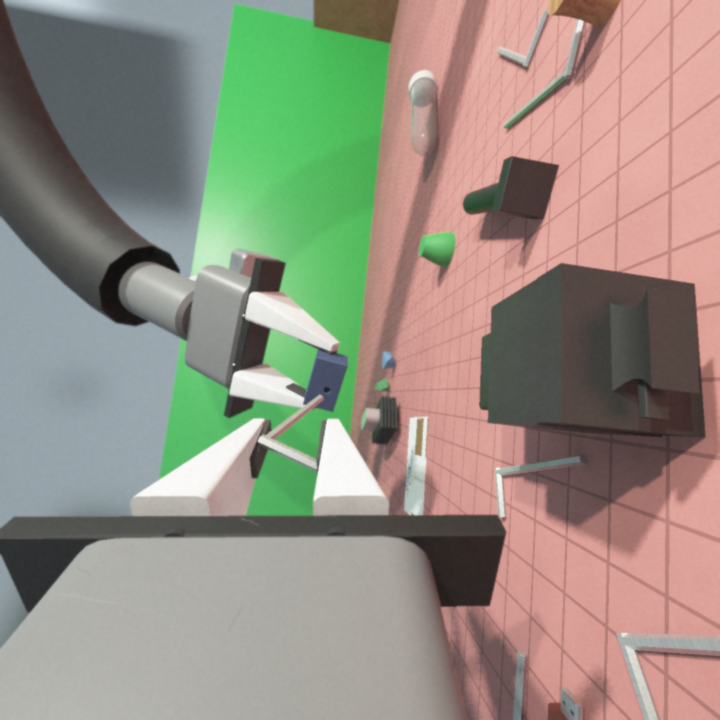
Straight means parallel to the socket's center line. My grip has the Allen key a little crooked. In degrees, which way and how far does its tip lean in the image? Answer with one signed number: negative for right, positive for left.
-16°
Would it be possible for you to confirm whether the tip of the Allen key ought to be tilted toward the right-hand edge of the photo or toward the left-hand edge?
It ought to be tilted toward the left-hand edge.
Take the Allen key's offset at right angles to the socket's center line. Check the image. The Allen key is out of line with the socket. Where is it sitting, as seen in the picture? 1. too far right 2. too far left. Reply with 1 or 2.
2
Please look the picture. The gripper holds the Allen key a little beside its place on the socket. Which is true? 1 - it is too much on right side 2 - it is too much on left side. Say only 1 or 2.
2
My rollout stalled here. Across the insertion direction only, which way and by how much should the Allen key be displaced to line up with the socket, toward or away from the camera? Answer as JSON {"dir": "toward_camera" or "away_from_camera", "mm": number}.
{"dir": "away_from_camera", "mm": 9}
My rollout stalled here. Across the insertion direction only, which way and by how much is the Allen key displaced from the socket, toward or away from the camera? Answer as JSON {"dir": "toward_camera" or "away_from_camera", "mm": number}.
{"dir": "toward_camera", "mm": 9}
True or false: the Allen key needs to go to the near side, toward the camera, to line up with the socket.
False
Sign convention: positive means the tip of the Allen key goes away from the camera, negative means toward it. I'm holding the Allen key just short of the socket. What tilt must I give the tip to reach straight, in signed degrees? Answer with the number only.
-9
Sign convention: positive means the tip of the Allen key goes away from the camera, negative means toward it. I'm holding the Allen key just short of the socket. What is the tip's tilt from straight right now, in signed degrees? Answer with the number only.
9
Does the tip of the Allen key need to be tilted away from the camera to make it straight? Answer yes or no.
no
